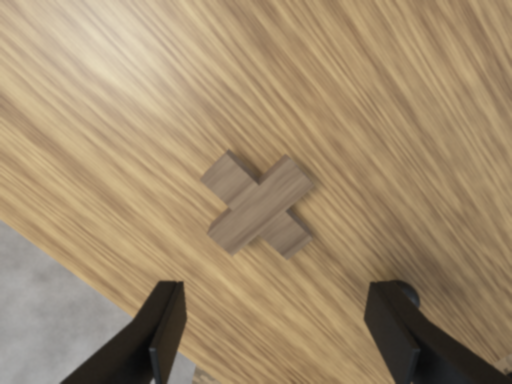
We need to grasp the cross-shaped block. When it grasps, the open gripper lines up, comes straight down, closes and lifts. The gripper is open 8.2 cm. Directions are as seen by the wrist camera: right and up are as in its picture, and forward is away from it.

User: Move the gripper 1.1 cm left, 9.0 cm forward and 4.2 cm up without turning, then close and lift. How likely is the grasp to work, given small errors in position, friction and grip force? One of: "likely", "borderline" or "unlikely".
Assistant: borderline

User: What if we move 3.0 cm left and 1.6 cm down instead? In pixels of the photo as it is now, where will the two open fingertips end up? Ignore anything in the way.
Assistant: (118, 334) and (299, 335)

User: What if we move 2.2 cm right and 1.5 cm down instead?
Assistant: (233, 332) and (413, 333)
